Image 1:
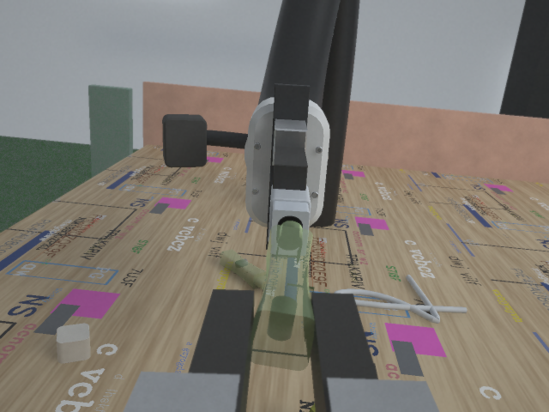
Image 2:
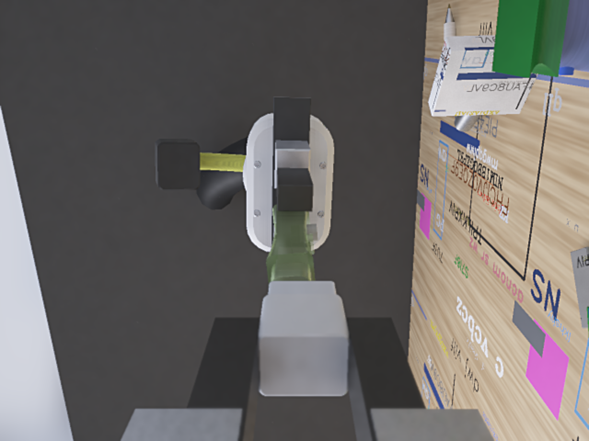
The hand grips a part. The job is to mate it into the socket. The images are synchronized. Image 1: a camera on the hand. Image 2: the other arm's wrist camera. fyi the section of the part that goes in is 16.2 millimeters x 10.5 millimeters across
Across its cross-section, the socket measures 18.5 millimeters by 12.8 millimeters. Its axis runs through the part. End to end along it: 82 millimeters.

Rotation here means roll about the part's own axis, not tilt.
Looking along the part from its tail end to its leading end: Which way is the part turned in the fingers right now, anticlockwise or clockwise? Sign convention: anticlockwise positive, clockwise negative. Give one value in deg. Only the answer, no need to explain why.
-7

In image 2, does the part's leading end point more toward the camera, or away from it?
toward
